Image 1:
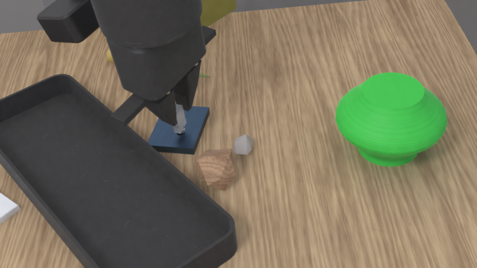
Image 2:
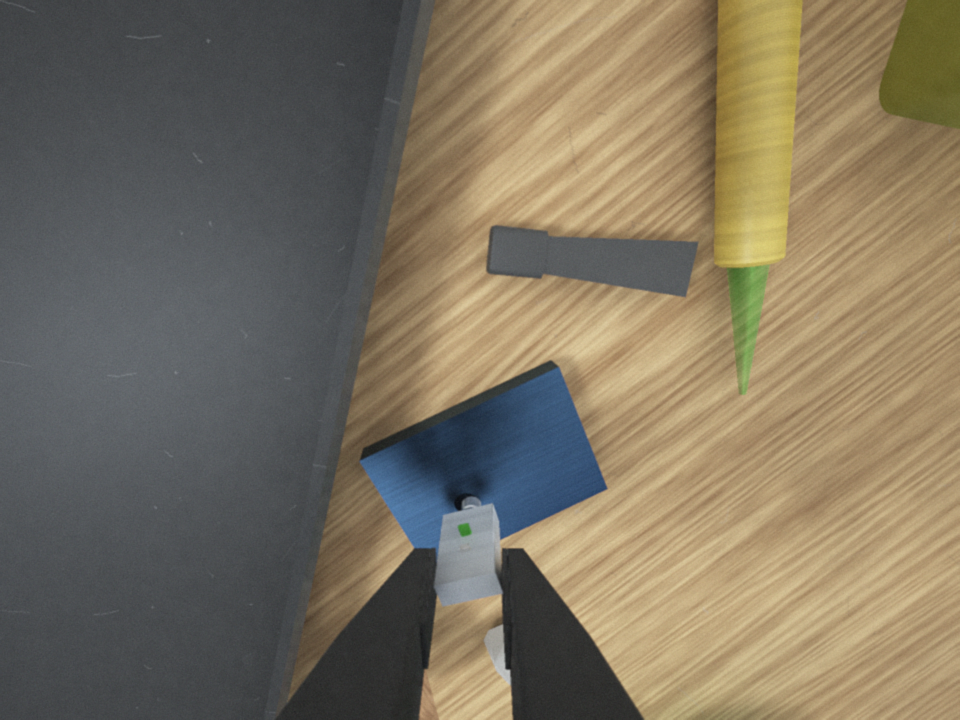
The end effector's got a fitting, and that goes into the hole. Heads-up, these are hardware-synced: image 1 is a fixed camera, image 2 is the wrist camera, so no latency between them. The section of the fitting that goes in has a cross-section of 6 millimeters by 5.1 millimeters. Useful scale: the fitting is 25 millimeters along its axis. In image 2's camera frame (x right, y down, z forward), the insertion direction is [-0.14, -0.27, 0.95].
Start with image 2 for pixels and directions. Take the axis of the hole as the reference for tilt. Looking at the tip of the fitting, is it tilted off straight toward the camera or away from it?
Toward
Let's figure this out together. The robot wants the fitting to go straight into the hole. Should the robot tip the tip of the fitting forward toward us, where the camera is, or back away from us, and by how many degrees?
Back away from us, 3 degrees.
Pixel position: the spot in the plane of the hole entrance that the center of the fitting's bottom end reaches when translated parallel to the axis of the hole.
(471, 503)
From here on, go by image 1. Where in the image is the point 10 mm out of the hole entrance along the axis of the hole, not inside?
(178, 123)
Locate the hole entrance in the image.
(180, 132)
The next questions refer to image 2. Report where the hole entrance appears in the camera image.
(465, 503)
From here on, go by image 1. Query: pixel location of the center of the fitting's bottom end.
(181, 131)
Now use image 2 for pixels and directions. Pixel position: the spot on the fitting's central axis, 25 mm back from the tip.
(468, 588)
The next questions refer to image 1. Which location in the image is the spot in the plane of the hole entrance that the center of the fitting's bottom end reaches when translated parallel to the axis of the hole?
(181, 131)
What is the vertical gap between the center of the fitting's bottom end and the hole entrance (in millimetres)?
0.5 mm
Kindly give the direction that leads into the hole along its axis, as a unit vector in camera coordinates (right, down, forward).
[0.08, 0.77, 0.64]
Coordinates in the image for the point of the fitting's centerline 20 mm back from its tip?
(177, 114)
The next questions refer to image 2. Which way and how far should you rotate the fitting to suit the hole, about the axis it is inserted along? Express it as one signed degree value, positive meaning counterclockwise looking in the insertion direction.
+7°
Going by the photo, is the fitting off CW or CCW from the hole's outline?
It's off 7° CW.
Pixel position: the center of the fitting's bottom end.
(471, 504)
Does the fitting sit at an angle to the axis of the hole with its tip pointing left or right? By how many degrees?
right, 9°
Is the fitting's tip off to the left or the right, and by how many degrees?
The right, 9°
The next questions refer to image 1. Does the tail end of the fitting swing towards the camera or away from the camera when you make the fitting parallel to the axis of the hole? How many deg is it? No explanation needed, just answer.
away, 8°
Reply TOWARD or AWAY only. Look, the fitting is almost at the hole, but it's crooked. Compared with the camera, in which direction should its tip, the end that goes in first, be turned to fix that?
TOWARD
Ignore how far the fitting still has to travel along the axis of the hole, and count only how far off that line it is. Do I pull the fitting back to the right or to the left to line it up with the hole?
left
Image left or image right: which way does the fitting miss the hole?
Image right
